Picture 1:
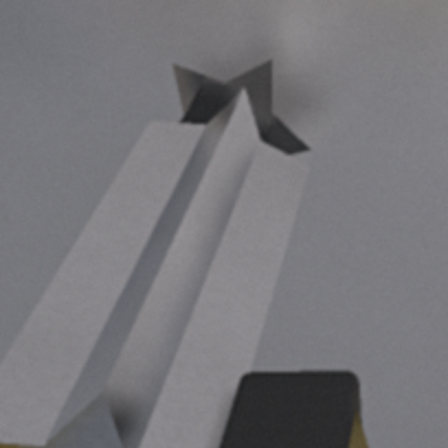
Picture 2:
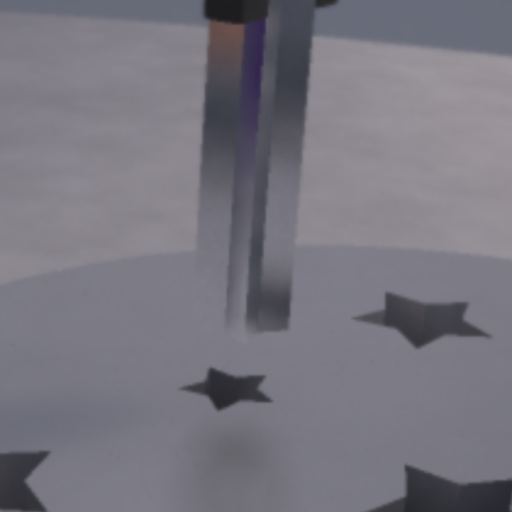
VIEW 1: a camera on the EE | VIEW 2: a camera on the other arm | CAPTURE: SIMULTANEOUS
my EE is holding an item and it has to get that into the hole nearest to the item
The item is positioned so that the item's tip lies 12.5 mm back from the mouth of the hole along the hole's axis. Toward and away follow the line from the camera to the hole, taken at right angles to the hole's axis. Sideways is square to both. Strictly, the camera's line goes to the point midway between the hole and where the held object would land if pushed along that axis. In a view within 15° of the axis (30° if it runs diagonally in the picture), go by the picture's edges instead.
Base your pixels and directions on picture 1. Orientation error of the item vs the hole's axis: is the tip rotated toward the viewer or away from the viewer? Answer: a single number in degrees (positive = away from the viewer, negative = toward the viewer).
0
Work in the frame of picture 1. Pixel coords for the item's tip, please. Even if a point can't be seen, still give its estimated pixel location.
(224,168)
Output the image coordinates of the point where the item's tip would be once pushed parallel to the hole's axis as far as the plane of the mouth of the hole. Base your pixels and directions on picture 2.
(235,387)
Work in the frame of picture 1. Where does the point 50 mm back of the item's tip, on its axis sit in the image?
(138,364)
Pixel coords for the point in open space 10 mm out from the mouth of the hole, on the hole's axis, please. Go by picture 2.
(232,337)
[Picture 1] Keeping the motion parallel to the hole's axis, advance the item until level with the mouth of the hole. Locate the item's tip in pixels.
(239,133)
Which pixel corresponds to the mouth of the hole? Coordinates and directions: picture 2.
(229,388)
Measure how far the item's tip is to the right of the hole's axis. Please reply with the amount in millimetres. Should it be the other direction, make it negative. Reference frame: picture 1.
+1
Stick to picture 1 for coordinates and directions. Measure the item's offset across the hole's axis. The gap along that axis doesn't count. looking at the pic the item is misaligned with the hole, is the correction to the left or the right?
to the left
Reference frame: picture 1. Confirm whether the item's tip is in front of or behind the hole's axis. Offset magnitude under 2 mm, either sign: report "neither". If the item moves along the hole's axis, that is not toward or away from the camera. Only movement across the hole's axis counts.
neither
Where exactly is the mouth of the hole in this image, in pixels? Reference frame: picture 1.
(229,128)
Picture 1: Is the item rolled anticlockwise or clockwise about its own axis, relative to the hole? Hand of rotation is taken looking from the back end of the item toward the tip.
Anticlockwise
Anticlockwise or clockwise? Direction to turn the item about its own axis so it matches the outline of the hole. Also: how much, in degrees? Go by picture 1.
Clockwise, 17°
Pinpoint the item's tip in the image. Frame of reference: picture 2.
(239,323)
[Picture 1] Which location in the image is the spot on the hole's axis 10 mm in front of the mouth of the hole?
(216,155)
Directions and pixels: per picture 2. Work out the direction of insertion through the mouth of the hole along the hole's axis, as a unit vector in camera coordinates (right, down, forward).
[-0.10, 0.93, 0.35]
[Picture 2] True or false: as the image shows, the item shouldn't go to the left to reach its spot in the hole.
False
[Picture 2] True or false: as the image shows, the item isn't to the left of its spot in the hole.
True
